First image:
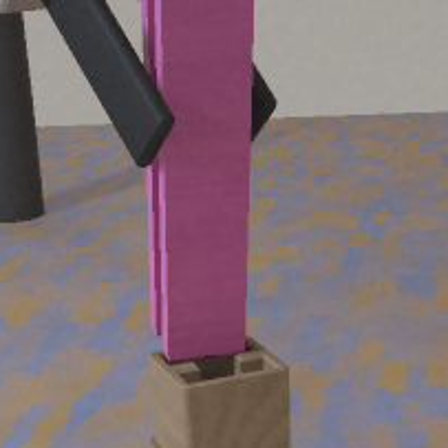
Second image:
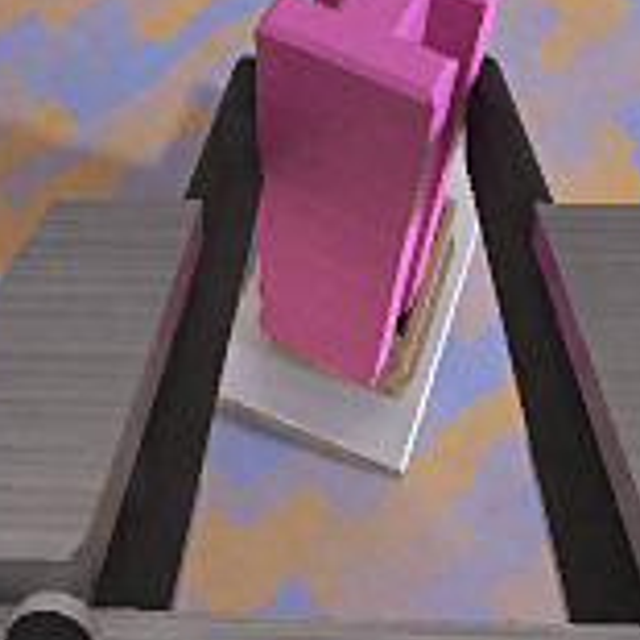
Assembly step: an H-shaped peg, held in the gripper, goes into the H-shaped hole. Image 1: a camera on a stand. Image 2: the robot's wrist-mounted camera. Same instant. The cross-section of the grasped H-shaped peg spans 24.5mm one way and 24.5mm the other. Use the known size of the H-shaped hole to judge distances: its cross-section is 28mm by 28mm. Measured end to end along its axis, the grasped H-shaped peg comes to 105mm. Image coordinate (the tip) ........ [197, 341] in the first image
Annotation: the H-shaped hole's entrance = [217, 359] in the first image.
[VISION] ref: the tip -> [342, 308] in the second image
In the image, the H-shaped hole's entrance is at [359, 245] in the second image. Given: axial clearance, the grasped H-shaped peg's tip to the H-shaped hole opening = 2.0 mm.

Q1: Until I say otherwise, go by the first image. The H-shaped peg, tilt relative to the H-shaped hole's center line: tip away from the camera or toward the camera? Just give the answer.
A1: Away
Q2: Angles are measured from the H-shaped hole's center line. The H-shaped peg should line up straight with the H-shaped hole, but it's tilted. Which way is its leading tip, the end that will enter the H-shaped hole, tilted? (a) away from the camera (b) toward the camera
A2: a
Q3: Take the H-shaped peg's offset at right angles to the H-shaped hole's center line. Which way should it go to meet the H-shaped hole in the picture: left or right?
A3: Right
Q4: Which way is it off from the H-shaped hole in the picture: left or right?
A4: Left
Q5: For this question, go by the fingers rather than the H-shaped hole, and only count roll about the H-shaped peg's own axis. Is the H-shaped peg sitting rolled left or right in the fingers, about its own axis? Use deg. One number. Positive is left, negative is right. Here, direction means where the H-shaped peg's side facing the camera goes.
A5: 25.2
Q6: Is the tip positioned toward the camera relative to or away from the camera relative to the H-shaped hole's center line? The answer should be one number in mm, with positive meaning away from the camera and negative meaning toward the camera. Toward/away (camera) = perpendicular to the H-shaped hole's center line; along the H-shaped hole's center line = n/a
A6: 12.8
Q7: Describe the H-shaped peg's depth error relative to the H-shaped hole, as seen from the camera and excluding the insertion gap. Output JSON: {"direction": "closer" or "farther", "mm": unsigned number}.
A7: {"direction": "farther", "mm": 12.8}
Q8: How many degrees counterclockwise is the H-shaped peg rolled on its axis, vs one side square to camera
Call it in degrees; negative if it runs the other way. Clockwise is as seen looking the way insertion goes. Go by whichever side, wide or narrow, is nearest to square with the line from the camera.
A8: 14.1
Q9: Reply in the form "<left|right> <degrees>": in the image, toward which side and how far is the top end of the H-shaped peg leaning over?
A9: right 3.0
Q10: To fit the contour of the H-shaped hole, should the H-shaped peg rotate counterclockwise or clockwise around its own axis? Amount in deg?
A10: 5.6 degrees counterclockwise
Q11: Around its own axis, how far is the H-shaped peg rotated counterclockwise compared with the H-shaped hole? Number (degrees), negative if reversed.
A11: -5.6
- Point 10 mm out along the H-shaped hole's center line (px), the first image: [215, 328]
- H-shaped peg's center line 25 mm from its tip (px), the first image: [197, 267]
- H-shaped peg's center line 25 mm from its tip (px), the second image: [349, 256]
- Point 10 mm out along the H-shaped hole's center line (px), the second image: [359, 231]
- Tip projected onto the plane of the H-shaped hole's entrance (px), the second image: [342, 310]
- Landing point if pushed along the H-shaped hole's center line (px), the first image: [197, 347]
